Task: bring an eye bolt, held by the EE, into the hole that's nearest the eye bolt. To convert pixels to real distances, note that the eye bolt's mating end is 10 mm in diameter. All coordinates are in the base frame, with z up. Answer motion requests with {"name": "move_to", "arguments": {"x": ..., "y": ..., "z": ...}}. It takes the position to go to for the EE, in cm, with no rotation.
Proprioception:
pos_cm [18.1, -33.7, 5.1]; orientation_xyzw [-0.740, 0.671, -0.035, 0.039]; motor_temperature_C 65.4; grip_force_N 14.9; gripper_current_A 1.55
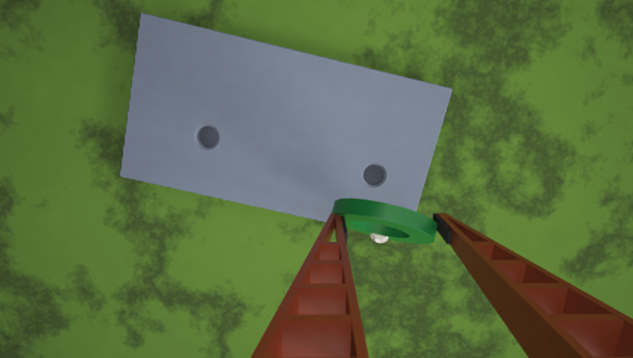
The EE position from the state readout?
[18.1, -33.7, 5.1]
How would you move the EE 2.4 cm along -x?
{"name": "move_to", "arguments": {"x": 15.7, "y": -33.7, "z": 5.1}}
